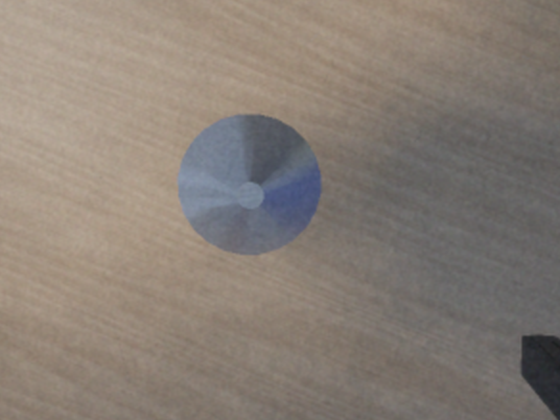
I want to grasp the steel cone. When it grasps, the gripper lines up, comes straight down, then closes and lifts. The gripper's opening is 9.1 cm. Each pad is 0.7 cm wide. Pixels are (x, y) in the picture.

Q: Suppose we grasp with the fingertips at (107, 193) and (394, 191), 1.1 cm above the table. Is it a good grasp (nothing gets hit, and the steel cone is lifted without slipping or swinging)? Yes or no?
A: No
